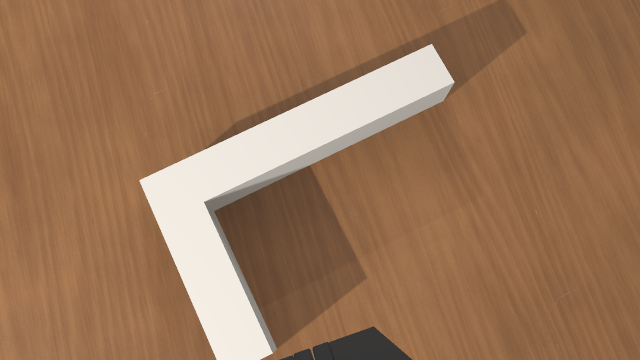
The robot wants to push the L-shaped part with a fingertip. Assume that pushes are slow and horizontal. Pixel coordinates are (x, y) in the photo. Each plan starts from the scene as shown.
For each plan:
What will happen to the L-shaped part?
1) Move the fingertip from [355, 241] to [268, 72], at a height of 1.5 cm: It slides, and turns counterclockwise by about 25° (seen from above).
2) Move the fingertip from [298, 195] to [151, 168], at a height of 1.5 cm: It slides, and turns clockwise by about 15° (seen from above).
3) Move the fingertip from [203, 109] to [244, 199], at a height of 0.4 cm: It slides, and turns counterclockwise by about 20° (seen from above).
